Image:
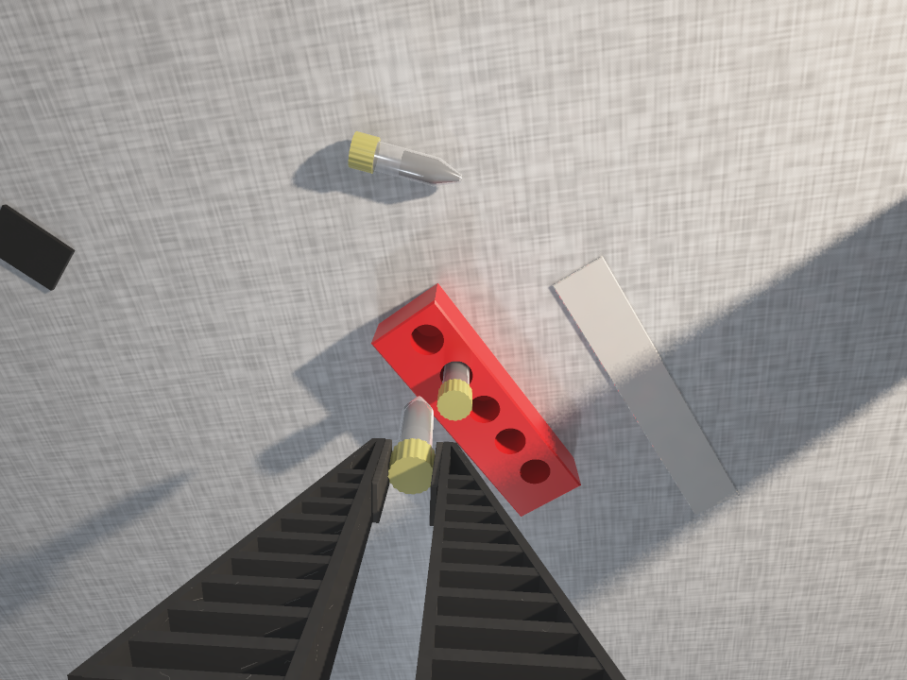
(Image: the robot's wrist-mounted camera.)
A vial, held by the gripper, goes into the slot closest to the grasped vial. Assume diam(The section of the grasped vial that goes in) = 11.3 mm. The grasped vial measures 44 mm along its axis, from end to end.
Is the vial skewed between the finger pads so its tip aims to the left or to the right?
left
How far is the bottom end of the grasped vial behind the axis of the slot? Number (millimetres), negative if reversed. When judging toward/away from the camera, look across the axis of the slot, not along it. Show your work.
Tip at (419, 399), slot at (427, 340)
Gap along the axis ≈ 36.2 mm
Pushed straight in, it lands at (426, 356)
Its miss has a component of 15.8 px away from the viewer
Scale that way ≈ 2.11 px/mm
Offset = 15.8 / 2.11 = 7.5 mm
Answer: 7.5
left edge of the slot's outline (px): (410, 337)
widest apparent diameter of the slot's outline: 34 px
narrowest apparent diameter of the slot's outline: 30 px
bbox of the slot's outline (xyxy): [410, 324, 444, 355]
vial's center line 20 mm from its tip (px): (416, 430)
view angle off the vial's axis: 31°
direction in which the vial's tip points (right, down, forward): [0.00, -0.42, 0.91]
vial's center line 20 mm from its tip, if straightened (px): (414, 430)
